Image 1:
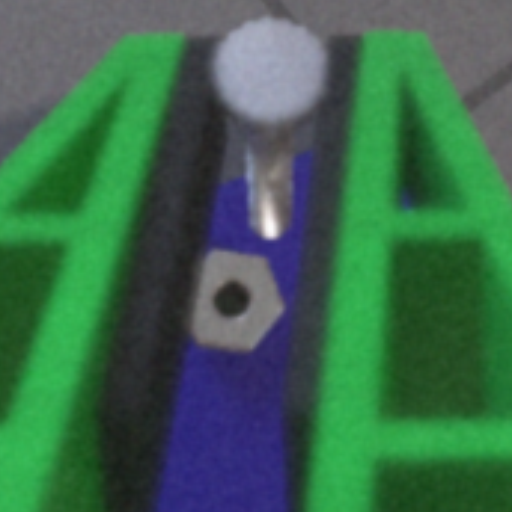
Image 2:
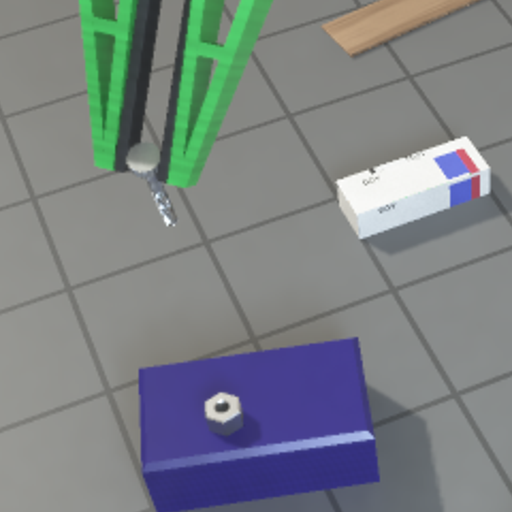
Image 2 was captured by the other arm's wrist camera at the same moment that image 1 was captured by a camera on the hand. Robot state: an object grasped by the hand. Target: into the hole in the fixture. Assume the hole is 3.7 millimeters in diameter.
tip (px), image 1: [270, 219]
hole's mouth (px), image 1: [232, 299]
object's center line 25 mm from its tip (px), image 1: [270, 69]
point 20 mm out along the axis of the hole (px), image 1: [241, 280]
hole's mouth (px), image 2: [222, 406]
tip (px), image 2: [171, 220]
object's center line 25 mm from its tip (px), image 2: [143, 157]
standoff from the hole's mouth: 66.7 mm
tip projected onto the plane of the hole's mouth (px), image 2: [222, 406]
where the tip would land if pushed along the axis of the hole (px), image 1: [230, 298]
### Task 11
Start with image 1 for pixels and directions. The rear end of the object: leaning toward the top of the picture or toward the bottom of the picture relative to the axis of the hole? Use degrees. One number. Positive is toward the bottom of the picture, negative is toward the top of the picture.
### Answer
-15.3
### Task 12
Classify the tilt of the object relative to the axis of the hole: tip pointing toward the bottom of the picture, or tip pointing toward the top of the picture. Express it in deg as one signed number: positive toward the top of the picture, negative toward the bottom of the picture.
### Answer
-15.3
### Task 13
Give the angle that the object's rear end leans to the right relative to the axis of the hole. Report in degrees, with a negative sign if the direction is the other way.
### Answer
-3.6
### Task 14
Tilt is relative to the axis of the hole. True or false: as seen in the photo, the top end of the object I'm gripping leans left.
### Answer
True
